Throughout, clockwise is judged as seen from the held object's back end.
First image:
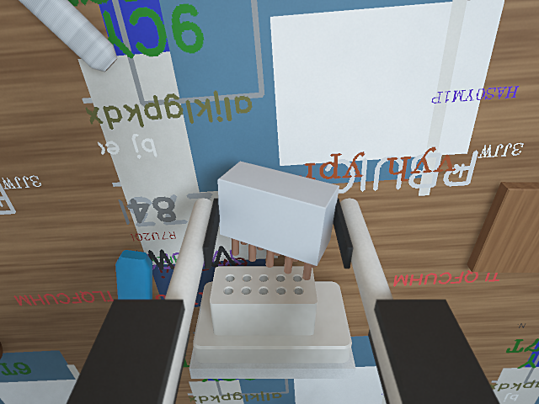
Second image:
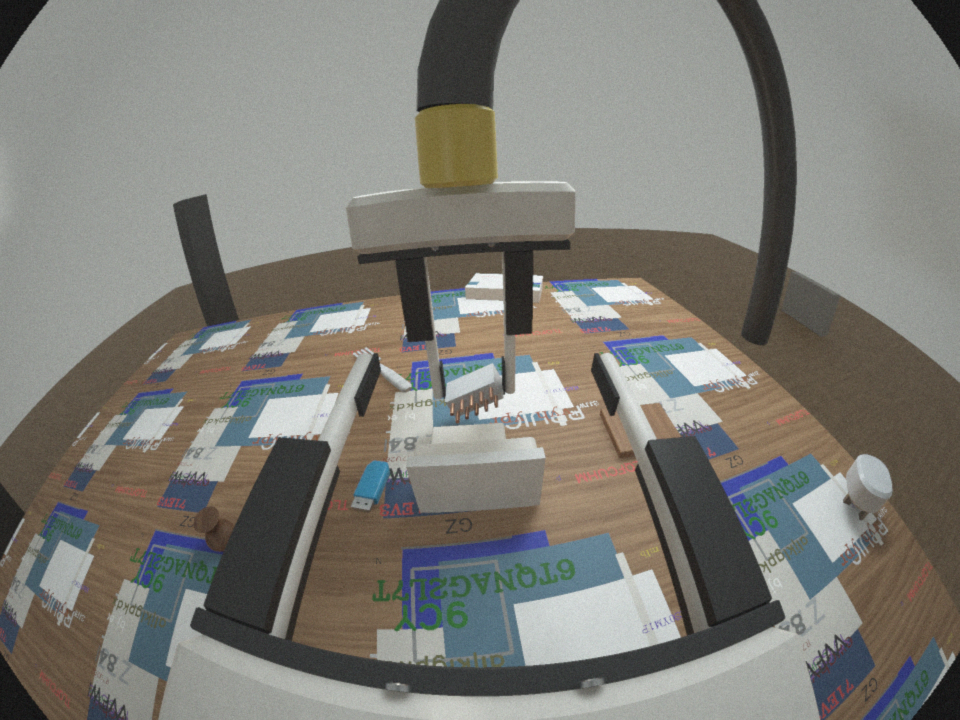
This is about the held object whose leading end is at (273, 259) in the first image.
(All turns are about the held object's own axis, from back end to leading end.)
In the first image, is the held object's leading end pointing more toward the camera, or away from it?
Away
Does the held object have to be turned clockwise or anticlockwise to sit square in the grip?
Anticlockwise
